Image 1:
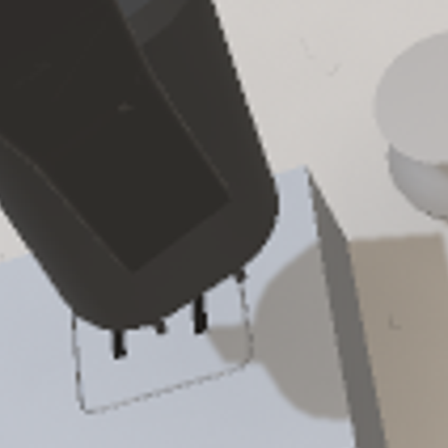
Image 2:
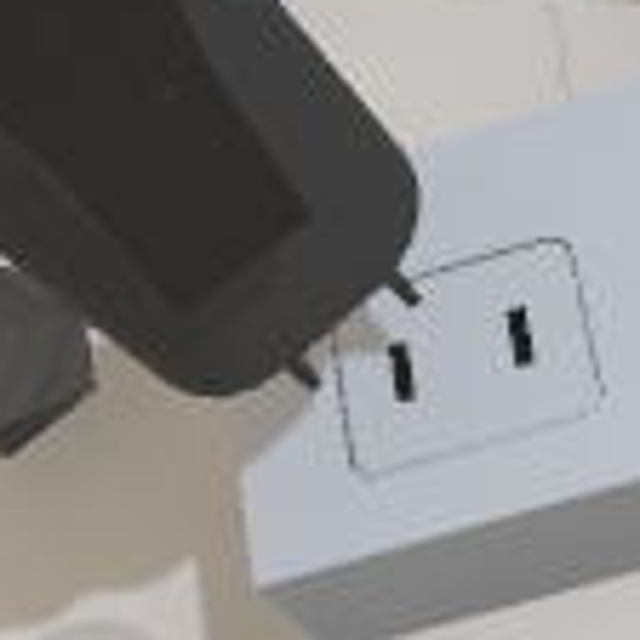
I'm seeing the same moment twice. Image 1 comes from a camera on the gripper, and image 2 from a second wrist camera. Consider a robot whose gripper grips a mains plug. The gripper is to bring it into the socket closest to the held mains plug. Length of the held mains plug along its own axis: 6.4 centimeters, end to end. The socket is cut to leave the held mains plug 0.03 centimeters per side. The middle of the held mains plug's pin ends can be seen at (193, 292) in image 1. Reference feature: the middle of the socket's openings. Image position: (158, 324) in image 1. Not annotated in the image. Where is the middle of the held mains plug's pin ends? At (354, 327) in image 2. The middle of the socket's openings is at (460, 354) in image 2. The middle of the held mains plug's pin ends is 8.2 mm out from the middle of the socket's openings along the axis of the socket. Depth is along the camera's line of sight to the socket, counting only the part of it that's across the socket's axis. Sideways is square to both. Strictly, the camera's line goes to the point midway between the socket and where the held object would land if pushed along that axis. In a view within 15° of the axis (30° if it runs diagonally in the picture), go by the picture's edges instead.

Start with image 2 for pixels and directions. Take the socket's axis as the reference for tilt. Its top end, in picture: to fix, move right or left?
right
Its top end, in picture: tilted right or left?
left
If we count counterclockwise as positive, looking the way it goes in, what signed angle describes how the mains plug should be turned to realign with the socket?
-23°
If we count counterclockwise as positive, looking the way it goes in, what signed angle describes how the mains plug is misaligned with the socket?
23°
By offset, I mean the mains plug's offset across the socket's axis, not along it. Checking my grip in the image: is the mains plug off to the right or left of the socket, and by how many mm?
Left, 7.2 mm
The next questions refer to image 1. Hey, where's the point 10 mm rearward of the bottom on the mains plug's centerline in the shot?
(174, 255)
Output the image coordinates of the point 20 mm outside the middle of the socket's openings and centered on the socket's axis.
(100, 258)
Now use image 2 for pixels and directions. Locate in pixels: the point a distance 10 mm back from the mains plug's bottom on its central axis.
(307, 283)
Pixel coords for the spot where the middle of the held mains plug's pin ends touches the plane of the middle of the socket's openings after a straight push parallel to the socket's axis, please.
(380, 363)
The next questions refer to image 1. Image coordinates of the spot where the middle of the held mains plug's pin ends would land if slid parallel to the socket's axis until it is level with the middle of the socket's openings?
(214, 318)
